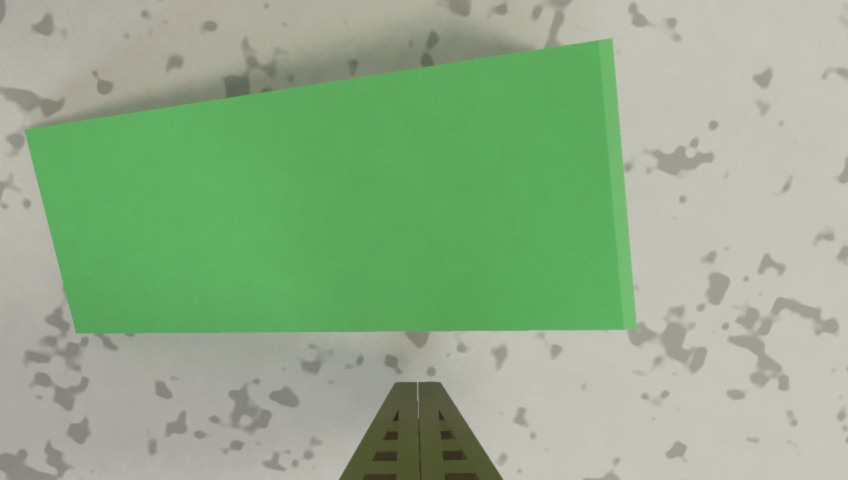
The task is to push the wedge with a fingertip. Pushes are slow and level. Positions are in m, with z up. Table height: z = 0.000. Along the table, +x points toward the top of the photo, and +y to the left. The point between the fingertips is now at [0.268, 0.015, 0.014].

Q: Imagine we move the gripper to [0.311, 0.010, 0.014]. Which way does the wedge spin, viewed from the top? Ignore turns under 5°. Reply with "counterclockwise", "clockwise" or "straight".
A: counterclockwise

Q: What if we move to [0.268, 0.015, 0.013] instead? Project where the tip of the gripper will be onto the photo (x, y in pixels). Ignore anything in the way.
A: [417, 418]
